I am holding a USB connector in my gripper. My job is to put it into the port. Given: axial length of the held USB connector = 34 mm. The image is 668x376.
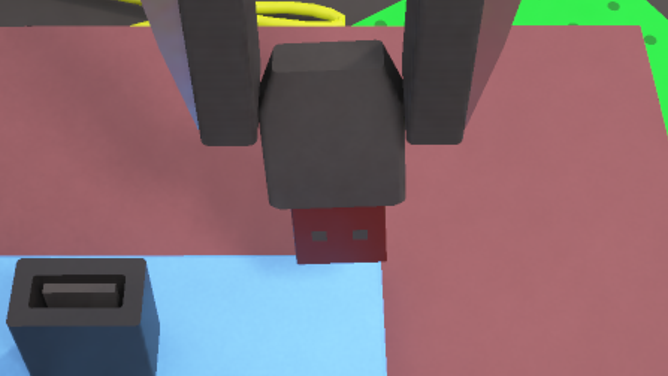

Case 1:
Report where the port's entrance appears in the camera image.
[77, 291]
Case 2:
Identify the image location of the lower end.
[341, 251]
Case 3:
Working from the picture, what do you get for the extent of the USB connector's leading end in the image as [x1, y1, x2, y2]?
[296, 237, 387, 266]
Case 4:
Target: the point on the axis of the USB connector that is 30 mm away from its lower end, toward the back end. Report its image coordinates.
[329, 80]
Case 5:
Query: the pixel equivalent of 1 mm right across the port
7.7
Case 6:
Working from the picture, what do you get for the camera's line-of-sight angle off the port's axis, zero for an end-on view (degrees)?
30°
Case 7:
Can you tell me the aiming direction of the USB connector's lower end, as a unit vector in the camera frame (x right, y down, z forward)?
[0.06, 0.77, 0.64]
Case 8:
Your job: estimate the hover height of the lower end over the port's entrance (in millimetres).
2 mm
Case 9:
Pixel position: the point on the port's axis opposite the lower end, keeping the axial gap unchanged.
[75, 284]
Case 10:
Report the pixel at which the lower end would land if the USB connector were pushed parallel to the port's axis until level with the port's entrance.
[341, 258]
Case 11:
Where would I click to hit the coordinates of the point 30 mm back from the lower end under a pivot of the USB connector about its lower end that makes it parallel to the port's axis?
[348, 119]
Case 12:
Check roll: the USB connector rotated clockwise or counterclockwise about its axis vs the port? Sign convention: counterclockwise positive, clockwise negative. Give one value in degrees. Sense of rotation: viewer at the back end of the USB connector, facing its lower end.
-1
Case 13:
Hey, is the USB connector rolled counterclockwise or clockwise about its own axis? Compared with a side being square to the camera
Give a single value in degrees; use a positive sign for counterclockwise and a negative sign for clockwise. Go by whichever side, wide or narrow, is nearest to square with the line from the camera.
-3
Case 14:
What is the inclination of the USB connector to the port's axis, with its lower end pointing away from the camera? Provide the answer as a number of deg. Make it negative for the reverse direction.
-13
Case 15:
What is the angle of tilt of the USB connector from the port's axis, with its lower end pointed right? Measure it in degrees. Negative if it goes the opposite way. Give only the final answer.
+2
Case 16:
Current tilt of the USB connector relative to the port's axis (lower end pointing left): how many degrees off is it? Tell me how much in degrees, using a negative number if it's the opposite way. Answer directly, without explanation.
-2
